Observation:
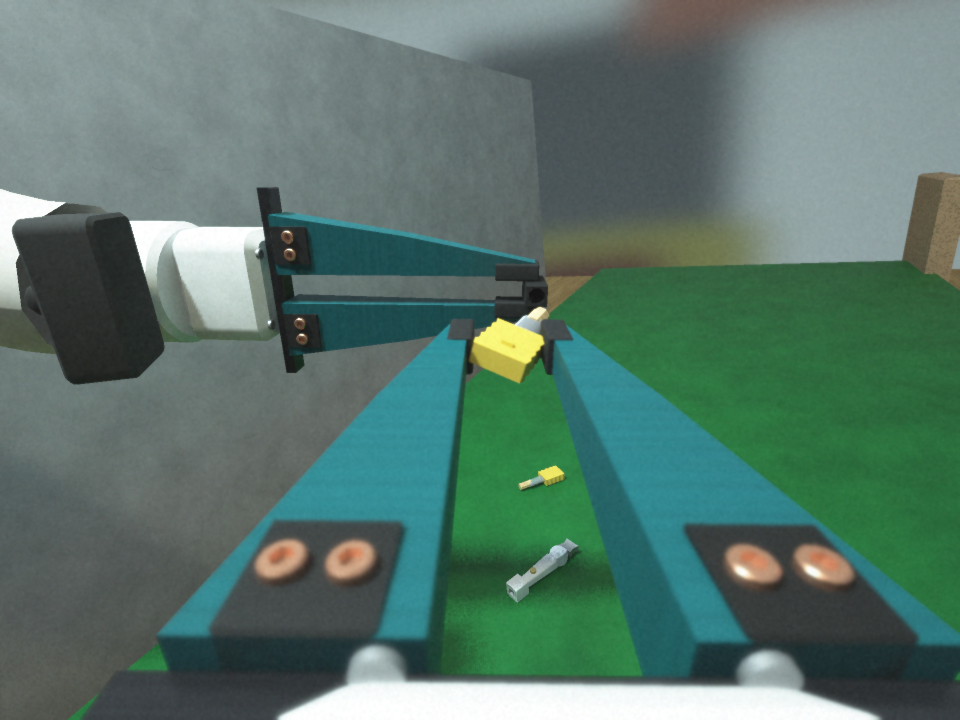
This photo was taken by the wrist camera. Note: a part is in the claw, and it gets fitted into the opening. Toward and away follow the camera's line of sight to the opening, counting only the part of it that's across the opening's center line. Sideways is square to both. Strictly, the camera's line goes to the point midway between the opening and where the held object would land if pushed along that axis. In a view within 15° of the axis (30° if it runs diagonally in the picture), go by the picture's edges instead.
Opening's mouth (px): [536, 296]
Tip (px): [541, 315]
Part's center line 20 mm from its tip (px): [525, 331]
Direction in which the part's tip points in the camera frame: [0.38, -0.37, 0.85]
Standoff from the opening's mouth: 30.8 mm
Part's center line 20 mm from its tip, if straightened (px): [547, 331]
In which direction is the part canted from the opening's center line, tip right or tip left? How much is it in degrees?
21° right
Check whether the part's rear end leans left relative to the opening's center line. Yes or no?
Yes
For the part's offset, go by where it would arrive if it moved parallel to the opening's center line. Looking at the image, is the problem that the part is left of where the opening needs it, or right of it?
It's left of it.
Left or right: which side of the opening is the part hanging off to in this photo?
left
